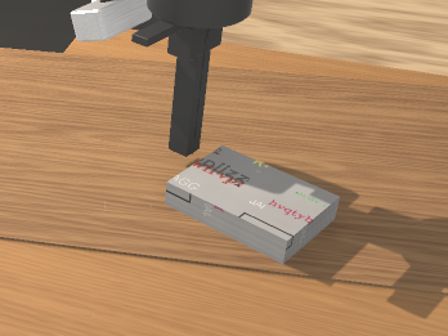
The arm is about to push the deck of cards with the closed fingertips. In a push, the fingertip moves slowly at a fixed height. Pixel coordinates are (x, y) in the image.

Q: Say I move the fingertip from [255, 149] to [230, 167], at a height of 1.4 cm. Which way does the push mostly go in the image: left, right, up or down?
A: left

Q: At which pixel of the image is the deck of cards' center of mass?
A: [250, 200]

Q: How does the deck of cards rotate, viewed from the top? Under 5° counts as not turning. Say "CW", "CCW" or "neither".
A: CCW
